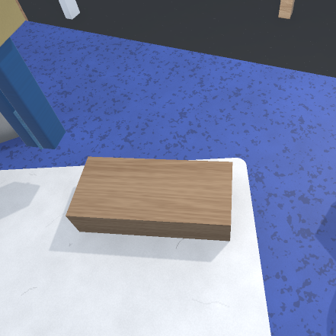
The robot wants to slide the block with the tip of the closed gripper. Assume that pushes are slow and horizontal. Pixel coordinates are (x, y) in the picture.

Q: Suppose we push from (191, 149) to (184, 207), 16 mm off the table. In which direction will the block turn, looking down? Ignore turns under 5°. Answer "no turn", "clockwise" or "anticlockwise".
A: clockwise
